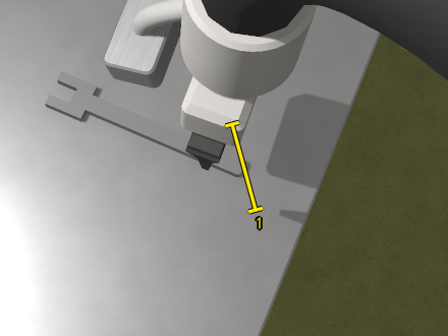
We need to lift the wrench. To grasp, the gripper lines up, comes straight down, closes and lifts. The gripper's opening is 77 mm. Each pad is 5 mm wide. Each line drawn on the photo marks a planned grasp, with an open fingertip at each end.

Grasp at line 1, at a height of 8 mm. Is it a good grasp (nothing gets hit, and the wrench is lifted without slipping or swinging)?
No
